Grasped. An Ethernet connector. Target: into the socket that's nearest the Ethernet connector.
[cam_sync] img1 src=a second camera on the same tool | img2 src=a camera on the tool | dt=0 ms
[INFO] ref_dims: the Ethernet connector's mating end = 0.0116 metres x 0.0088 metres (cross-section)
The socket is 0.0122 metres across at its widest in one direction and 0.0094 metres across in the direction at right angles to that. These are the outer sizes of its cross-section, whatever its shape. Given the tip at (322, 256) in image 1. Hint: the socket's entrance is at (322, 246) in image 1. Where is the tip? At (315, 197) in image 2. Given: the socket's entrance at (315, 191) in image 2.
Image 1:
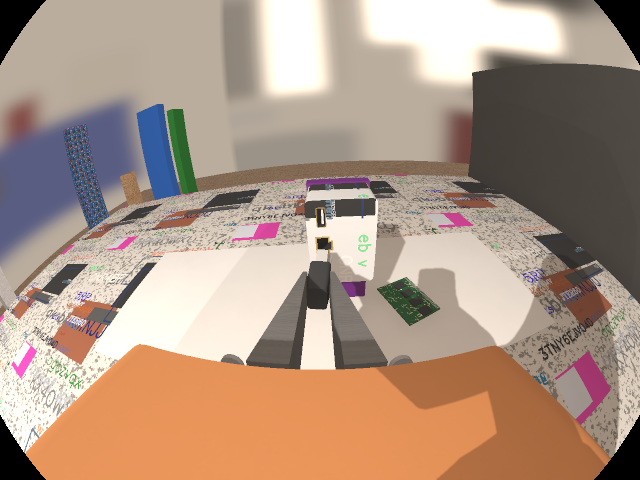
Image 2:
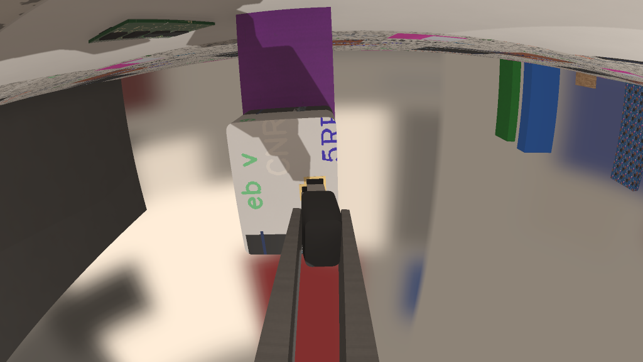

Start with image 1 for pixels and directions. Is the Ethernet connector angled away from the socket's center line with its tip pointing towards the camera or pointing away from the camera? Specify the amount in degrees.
towards, 3.1°

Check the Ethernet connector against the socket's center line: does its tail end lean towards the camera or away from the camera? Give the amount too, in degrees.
away, 3.1°

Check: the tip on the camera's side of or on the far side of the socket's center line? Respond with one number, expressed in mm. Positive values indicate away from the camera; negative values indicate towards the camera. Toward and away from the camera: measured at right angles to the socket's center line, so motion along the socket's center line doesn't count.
1.9

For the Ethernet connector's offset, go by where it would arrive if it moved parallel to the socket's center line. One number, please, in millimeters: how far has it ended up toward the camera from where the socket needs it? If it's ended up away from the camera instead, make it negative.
-1.9 mm

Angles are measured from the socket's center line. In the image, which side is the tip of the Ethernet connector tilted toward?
Right

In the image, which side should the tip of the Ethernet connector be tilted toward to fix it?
Left

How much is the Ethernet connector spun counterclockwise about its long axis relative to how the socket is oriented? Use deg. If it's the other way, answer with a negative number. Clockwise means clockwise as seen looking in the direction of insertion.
-3.7

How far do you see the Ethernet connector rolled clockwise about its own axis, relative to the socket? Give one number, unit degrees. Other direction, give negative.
3.7

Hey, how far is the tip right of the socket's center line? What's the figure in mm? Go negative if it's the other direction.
0.1

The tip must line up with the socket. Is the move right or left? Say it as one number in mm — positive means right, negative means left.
-0.1
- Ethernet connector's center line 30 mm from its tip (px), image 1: (318, 290)
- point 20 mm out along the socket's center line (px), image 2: (315, 213)
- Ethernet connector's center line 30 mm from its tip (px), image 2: (321, 234)
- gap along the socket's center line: 10.1 mm
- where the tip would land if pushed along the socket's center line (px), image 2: (315, 187)
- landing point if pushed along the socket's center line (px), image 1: (323, 248)
